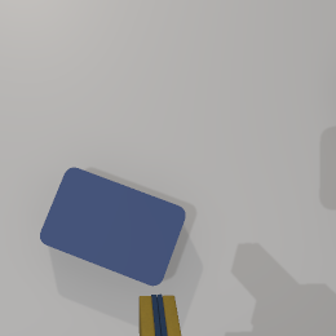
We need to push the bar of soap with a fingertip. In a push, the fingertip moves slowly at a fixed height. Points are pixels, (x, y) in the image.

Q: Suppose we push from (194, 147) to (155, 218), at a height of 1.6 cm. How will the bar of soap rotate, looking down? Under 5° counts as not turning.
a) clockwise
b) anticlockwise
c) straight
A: a
